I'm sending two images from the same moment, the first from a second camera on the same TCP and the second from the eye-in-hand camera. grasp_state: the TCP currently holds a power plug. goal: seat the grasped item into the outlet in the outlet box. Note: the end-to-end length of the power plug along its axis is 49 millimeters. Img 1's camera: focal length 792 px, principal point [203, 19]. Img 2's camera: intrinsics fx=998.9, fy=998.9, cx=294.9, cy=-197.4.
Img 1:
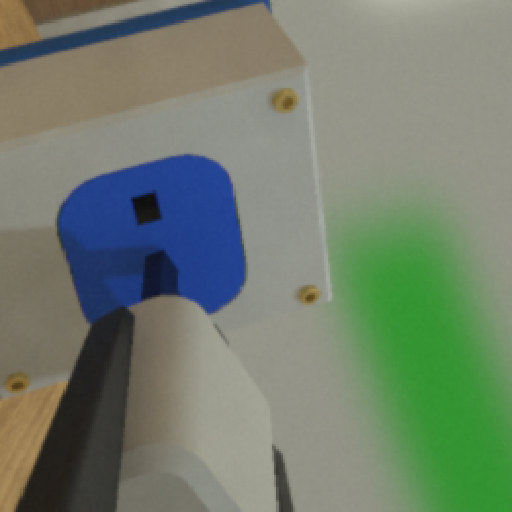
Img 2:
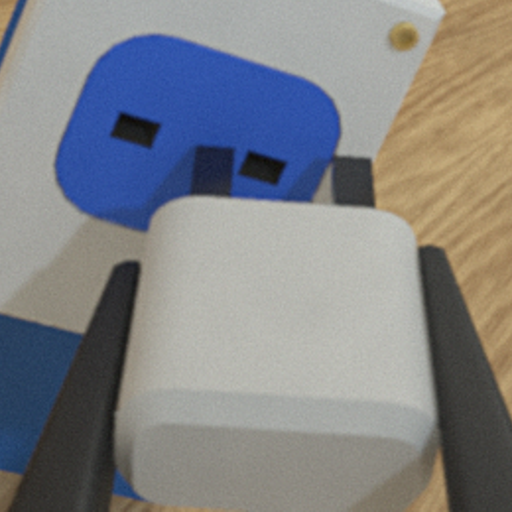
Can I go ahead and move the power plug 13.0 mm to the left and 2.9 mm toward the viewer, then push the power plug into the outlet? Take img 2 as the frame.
No. Tilt the power plug's back end 9.2 degrees to the right and 10.1 degrees toward the viewer, pivoting on its leading end. Roll it 18.9 degrees clockwise, as seen from its back end. Then make that move, and slide it straight in.
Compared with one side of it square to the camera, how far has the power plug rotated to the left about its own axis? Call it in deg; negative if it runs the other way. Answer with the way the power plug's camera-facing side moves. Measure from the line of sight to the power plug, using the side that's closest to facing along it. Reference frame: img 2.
-3.8
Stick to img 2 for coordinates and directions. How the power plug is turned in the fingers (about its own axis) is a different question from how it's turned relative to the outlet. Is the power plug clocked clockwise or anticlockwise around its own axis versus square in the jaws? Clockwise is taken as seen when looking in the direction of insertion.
Clockwise
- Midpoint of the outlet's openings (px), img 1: [156, 251]
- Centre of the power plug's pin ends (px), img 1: [188, 299]
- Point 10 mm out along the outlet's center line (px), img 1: [166, 287]
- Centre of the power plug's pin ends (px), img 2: [283, 158]
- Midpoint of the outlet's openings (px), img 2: [200, 149]
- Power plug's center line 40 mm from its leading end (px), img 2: [277, 396]
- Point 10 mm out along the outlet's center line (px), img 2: [202, 187]
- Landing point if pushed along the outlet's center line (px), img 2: [281, 150]
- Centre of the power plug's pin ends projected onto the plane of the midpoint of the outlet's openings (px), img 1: [186, 291]
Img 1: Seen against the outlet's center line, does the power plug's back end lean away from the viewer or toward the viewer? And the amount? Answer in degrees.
Toward, 3.5 degrees
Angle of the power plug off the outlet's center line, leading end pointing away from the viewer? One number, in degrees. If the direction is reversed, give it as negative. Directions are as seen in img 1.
3.5
